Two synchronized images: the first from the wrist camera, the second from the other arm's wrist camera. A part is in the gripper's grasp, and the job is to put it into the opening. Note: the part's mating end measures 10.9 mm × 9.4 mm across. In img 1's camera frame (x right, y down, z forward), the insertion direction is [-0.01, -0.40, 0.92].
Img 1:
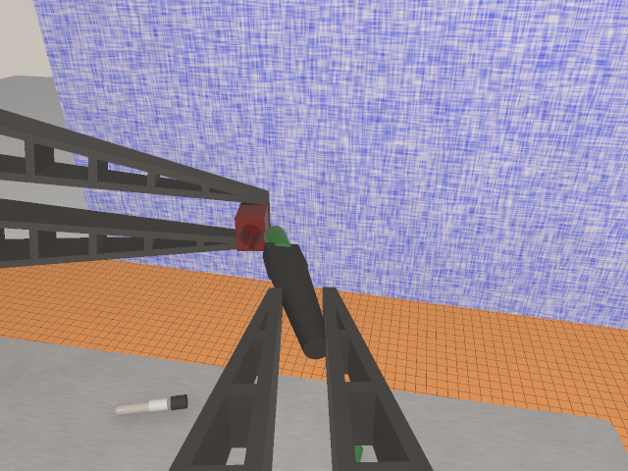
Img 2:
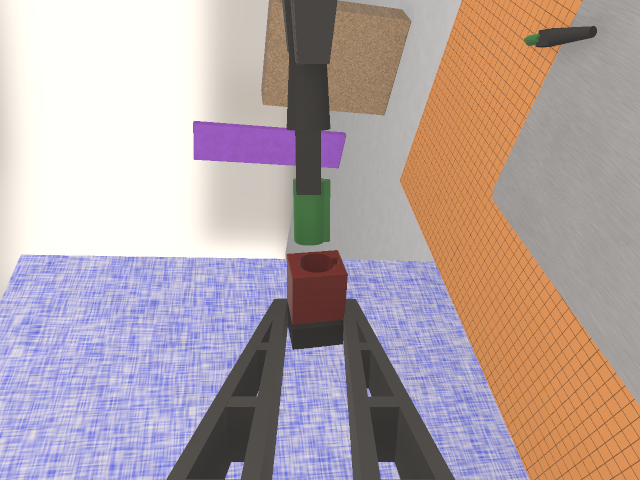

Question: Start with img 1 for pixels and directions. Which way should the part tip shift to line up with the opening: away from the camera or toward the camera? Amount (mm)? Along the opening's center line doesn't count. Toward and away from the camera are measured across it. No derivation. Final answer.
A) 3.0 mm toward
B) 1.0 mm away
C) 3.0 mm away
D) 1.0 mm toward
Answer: C
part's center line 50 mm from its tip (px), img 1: (297, 295)
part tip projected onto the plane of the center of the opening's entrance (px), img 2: (309, 244)
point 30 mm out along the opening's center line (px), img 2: (319, 164)
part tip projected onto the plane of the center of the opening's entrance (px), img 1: (274, 234)
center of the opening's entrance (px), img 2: (316, 262)
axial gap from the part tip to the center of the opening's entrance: 1.1 mm
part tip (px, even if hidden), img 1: (274, 235)
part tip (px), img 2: (309, 240)
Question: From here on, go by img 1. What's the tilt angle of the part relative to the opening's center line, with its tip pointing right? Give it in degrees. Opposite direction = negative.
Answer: -12
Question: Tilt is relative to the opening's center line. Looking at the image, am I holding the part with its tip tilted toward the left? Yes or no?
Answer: Yes
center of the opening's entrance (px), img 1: (250, 235)
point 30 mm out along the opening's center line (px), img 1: (240, 267)
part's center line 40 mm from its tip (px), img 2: (308, 104)
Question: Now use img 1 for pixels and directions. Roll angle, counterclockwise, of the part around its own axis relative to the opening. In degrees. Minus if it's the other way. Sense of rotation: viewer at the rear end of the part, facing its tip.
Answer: -10
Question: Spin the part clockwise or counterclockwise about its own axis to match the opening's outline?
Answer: counterclockwise
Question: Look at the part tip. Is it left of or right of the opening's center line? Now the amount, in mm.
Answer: right, 10.0 mm
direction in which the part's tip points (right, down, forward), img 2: [0.00, 0.95, 0.31]
